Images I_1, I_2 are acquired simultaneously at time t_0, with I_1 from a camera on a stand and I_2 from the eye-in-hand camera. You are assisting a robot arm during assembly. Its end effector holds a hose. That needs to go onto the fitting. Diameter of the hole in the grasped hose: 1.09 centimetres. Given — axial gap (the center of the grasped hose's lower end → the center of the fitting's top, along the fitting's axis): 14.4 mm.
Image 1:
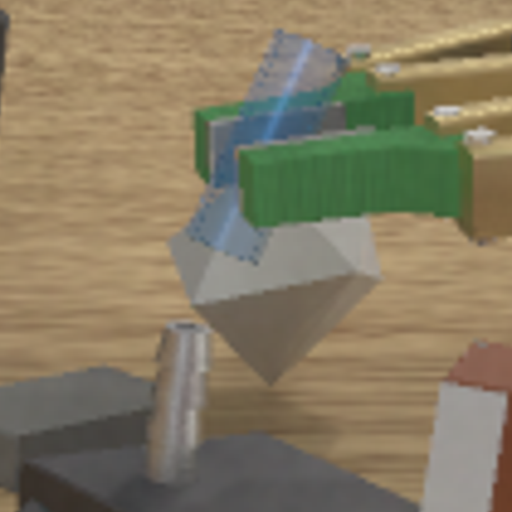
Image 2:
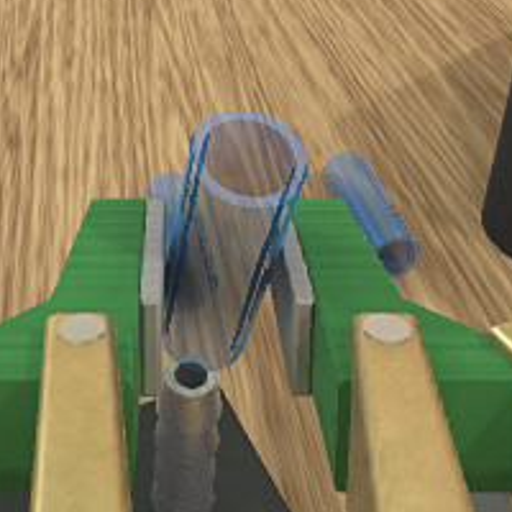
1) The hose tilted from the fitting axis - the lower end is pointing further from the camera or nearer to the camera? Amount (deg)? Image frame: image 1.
Nearer, 10°
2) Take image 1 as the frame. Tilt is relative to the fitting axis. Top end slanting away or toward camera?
away
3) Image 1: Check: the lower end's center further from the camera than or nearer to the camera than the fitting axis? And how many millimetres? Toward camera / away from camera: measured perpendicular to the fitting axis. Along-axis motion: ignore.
Further, 2.2 mm
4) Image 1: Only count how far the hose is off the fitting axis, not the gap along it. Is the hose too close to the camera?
No.
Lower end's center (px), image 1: (221, 250)
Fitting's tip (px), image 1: (188, 327)
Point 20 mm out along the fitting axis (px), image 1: (203, 219)
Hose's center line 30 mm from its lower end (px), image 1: (290, 94)
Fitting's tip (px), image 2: (190, 375)
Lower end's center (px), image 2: (202, 325)
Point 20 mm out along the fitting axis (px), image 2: (197, 274)
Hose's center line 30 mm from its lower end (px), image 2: (234, 206)
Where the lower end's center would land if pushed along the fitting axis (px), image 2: (196, 398)
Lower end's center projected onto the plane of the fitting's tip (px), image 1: (210, 327)
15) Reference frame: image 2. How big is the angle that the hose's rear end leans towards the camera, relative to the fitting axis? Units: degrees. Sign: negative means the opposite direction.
+18
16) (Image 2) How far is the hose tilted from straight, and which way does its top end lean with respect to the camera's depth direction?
18 degrees, top end toward the camera
